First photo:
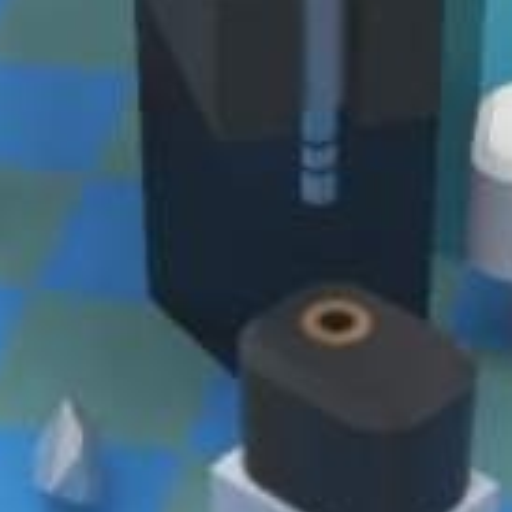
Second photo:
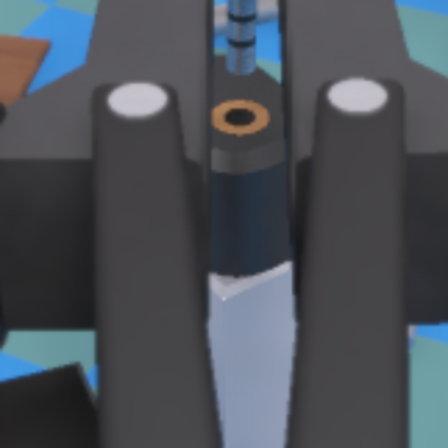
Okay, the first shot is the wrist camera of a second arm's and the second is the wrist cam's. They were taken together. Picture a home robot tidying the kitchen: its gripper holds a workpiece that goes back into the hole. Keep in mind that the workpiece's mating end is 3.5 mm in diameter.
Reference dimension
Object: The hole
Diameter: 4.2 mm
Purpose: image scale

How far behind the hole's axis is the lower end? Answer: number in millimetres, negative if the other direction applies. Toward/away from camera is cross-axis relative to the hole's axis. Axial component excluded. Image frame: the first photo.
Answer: 6.9
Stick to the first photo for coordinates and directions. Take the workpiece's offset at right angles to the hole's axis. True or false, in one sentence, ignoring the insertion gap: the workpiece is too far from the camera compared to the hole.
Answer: True, it is too far from the camera.
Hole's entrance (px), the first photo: (336, 321)
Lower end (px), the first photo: (319, 198)
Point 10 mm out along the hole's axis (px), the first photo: (337, 249)
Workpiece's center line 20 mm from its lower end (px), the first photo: (316, 44)
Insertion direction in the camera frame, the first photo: [0.03, 0.82, 0.57]
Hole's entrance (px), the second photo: (239, 117)
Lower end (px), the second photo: (240, 70)
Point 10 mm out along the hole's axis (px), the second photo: (239, 52)
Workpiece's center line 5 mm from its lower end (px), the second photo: (241, 35)
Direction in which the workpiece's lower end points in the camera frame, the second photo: [-0.02, 0.89, 0.46]
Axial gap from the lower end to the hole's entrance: 12.0 mm
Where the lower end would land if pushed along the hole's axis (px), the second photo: (241, 150)
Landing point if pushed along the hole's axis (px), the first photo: (318, 284)
